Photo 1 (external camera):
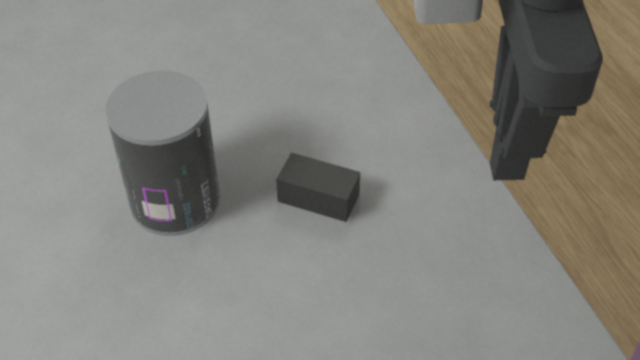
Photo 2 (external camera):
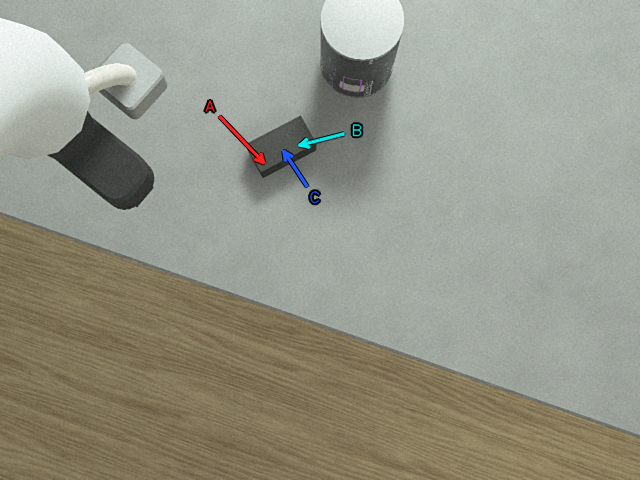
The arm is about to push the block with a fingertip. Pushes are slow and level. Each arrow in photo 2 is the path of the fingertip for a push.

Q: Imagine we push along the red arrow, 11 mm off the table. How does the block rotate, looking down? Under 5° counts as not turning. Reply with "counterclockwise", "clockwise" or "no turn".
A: counterclockwise
